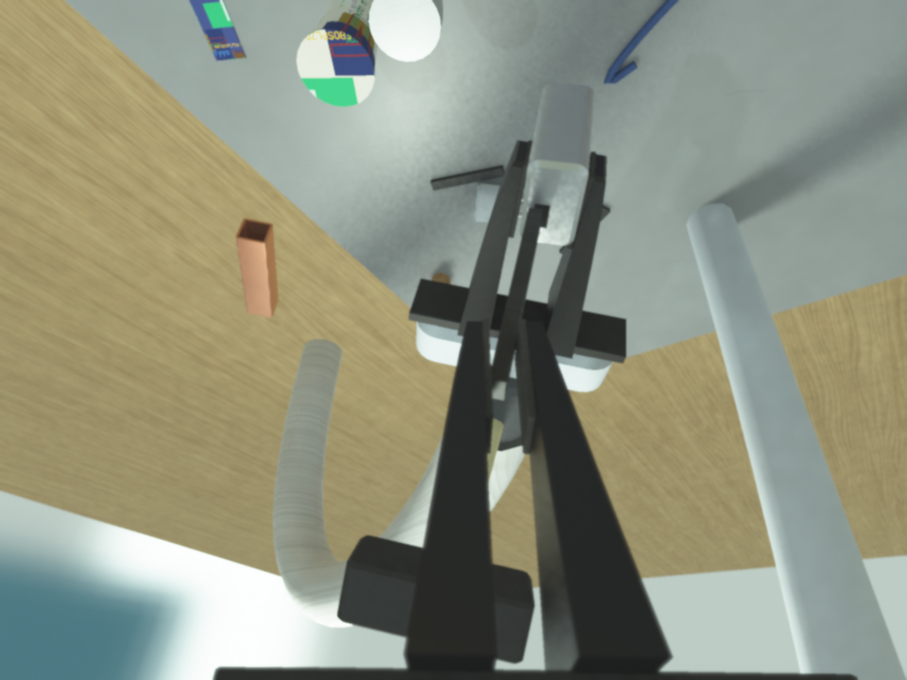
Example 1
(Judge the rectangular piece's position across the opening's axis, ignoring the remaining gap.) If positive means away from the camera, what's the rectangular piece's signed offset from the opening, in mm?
+1 mm
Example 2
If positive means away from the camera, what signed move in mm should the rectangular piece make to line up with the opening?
-1 mm
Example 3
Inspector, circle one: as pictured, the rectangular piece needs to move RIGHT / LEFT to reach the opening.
Right
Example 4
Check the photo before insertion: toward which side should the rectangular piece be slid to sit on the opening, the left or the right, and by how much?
The right, 2 mm
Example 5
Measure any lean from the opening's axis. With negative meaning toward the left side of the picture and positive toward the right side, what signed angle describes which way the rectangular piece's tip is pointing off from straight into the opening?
+2°
